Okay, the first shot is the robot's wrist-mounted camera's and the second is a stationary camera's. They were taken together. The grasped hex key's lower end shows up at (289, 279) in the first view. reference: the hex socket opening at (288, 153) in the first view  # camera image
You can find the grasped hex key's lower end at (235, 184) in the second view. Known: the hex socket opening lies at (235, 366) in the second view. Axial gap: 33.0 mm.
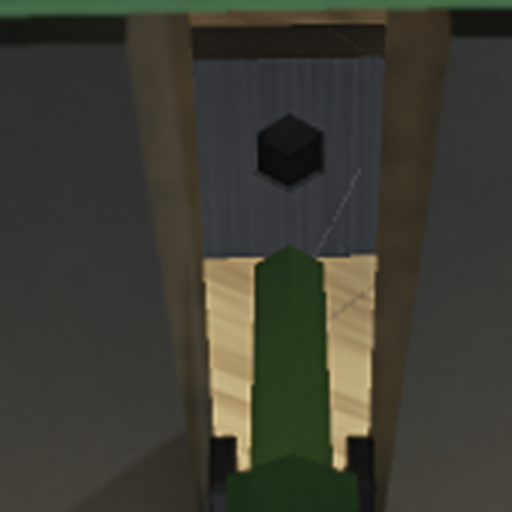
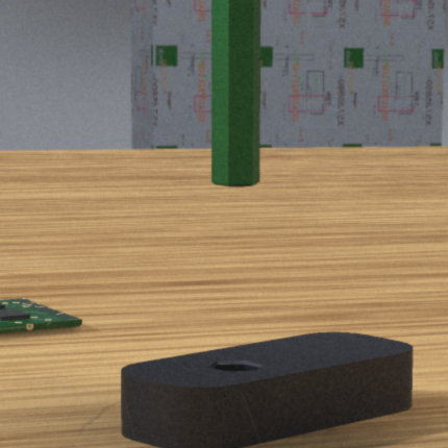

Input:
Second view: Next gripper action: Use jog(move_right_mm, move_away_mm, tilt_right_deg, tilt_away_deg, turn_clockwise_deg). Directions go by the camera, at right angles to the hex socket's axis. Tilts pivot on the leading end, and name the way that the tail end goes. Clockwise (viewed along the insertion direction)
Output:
jog(0.2, -0.1, 0, 0, 0)
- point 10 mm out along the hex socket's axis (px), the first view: (288, 187)
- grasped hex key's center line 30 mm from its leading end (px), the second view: (236, 13)
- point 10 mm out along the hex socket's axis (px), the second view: (236, 311)
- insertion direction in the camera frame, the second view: [-0.03, 0.98, 0.20]
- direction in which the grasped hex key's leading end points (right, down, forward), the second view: [-0.03, 0.98, 0.20]
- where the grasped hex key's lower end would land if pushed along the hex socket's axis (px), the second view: (234, 365)
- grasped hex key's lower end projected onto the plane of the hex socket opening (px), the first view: (288, 155)
